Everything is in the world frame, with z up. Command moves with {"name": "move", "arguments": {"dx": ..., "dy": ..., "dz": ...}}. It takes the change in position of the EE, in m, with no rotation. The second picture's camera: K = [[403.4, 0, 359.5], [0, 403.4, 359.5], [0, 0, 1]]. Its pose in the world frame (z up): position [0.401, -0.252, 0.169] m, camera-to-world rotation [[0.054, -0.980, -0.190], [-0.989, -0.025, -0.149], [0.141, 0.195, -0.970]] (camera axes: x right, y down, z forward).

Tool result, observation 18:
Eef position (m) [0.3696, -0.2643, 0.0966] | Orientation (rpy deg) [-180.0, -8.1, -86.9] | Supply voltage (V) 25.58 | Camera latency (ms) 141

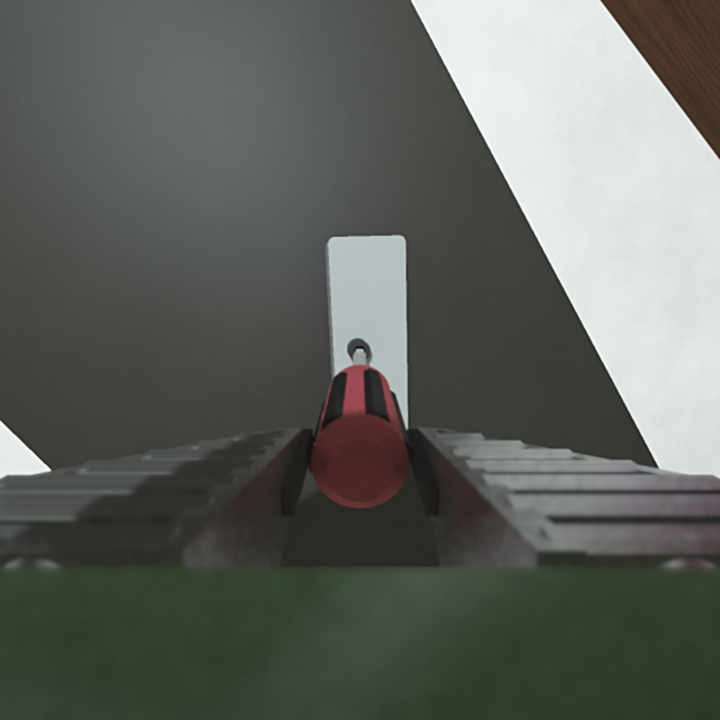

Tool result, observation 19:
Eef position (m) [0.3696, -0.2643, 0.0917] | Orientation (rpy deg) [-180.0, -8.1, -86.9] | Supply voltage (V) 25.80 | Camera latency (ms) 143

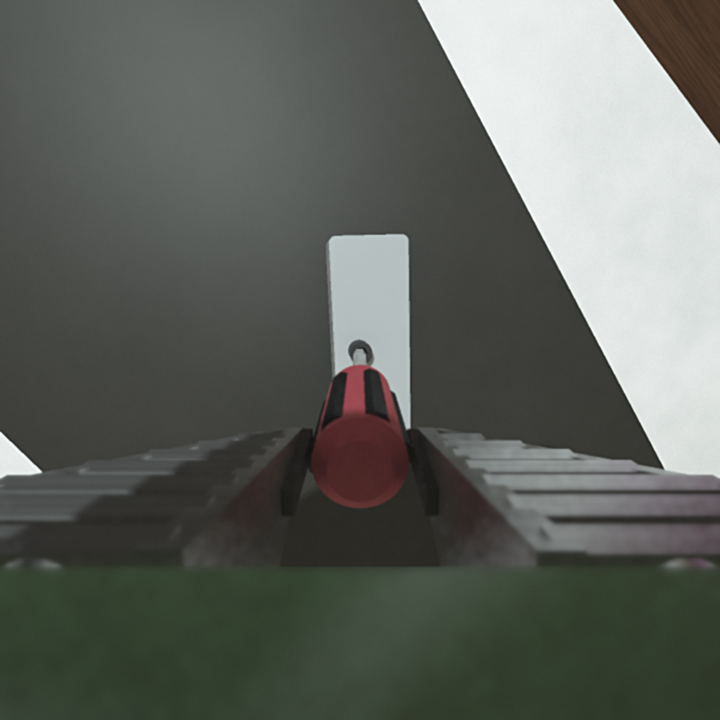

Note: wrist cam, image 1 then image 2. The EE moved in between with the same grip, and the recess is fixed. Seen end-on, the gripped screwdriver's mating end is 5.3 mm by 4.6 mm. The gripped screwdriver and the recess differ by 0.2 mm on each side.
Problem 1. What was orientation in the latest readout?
[-180.0, -8.1, -86.9]
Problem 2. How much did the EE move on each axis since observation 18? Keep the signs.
[0.0000, 0.0000, -0.0049]
